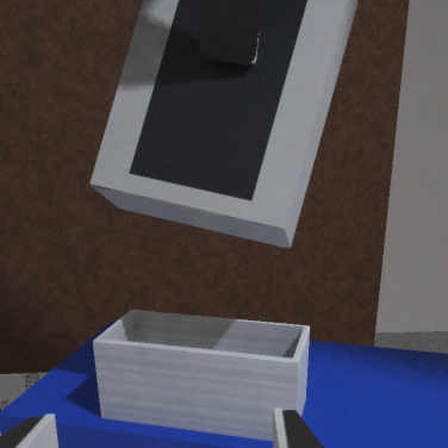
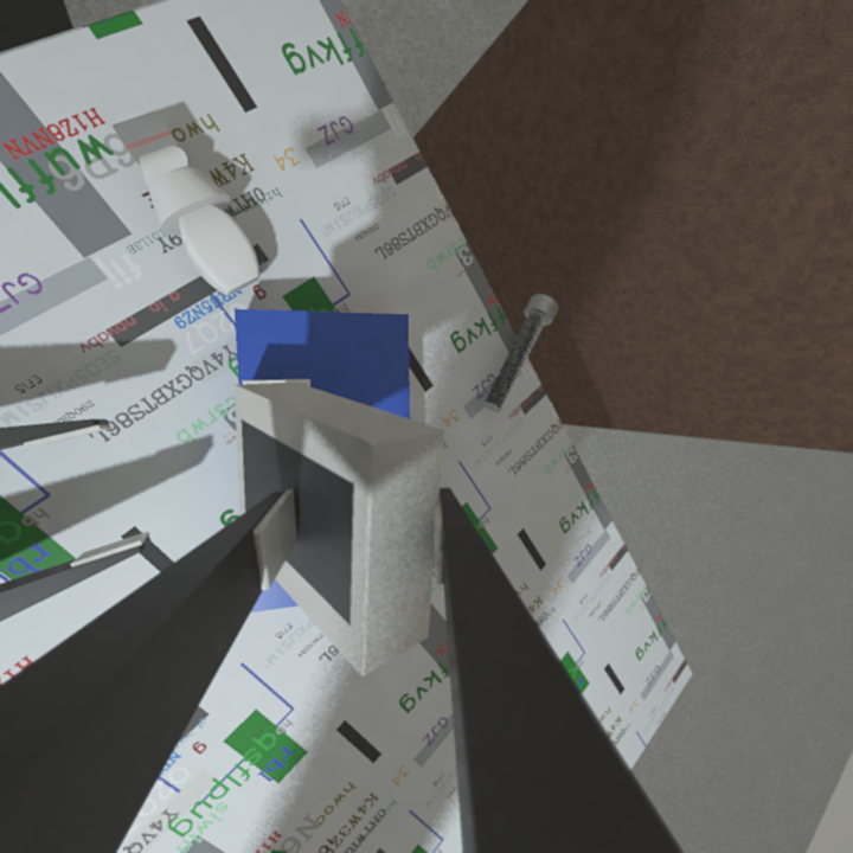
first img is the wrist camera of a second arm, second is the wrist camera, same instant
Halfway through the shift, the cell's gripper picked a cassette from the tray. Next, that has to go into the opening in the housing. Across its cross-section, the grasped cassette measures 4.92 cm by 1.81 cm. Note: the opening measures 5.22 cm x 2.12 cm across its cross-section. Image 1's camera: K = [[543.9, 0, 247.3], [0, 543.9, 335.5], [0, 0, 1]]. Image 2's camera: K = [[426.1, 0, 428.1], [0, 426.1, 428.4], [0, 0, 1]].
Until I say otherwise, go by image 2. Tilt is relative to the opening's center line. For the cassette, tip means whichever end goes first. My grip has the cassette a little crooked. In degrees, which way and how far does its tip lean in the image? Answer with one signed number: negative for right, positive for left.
28°

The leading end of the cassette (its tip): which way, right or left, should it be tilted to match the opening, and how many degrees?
Right, 28°

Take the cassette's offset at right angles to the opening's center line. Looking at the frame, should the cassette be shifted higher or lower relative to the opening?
Lower

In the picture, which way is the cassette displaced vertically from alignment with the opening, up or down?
Up

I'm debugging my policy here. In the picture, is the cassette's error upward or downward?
Upward

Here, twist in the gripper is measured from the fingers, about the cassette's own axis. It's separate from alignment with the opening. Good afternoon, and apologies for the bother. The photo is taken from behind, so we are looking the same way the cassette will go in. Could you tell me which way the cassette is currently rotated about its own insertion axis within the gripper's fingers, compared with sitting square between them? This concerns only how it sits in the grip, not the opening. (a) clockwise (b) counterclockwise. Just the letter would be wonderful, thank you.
a

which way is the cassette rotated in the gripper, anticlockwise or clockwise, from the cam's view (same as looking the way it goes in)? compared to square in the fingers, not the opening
clockwise

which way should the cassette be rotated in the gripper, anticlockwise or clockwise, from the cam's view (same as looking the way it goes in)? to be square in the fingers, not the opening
anticlockwise

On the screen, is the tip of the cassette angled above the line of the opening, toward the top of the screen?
Yes

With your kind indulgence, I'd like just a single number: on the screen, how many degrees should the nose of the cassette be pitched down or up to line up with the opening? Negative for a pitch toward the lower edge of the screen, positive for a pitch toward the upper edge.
-9°

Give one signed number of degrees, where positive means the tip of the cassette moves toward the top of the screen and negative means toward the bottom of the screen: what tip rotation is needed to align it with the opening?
-9

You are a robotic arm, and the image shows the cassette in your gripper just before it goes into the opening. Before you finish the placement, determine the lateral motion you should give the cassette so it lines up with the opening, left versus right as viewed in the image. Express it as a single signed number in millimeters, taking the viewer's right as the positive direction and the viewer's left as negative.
+1.5 mm
